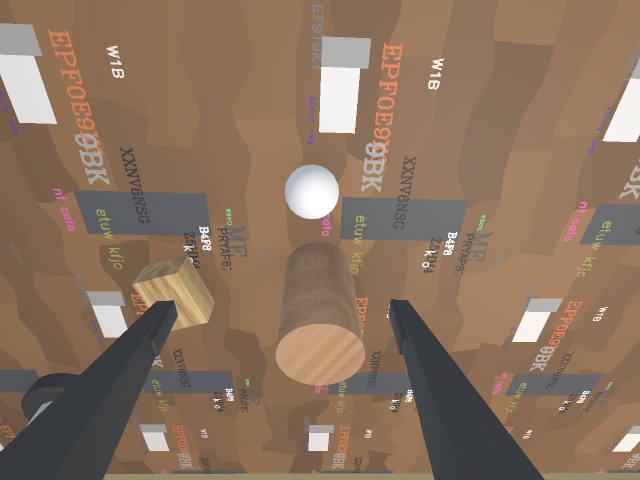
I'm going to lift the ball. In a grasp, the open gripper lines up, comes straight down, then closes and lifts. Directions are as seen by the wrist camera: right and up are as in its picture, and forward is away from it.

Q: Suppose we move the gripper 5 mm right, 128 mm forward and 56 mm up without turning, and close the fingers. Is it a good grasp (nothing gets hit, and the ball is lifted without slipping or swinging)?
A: Yes.

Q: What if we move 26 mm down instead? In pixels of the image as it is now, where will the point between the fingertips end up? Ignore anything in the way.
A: (283, 382)

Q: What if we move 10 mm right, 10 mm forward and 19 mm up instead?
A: (312, 250)

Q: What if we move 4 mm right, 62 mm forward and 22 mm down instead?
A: (303, 326)

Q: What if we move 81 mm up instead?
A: (283, 68)
